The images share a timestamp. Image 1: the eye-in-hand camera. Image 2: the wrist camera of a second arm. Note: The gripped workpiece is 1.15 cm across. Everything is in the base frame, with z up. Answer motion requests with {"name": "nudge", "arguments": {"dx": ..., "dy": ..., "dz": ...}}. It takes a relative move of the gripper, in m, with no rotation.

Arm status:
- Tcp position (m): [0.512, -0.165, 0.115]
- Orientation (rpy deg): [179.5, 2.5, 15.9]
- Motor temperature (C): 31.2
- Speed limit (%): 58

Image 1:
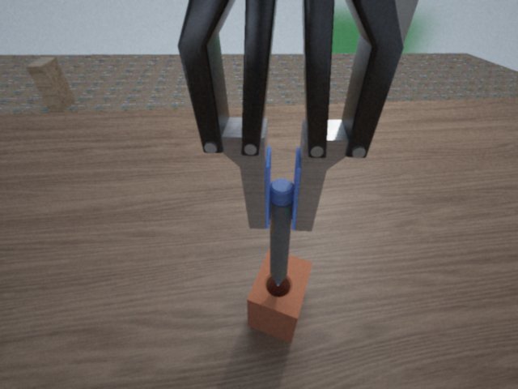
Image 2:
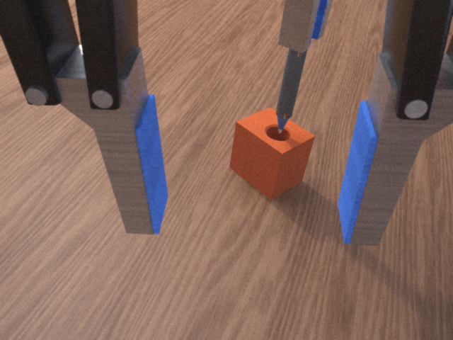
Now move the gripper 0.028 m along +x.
{"name": "nudge", "arguments": {"dx": 0.028, "dy": 0.000, "dz": 0.000}}
